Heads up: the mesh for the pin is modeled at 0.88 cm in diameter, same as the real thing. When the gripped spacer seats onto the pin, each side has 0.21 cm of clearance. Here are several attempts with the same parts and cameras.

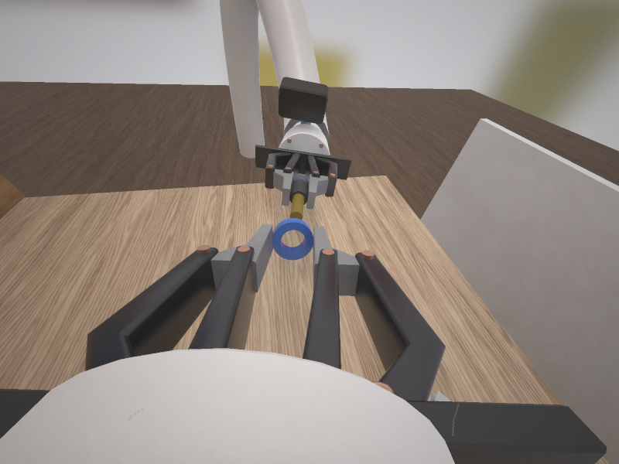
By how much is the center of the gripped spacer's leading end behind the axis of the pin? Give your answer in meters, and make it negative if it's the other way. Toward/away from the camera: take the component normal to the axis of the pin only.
-0.0043

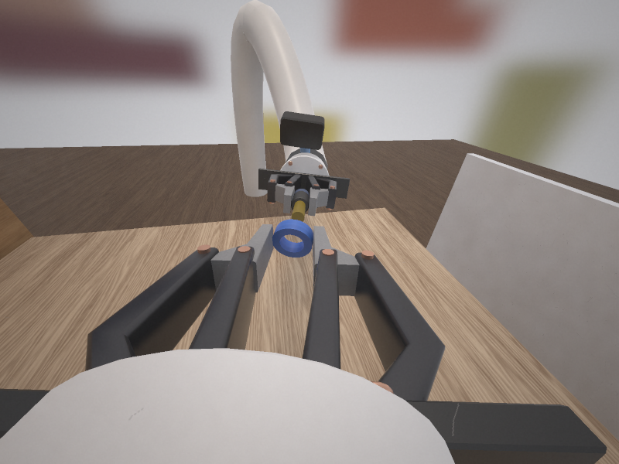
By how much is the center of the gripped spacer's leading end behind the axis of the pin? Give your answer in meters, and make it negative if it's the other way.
-0.0001

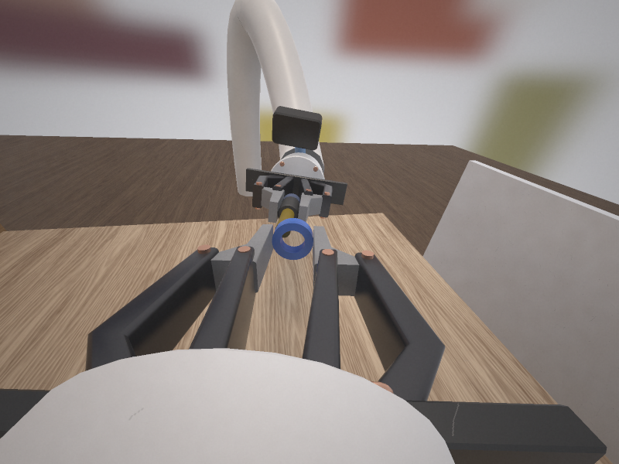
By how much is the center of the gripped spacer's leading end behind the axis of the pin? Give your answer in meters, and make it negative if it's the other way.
+0.0008
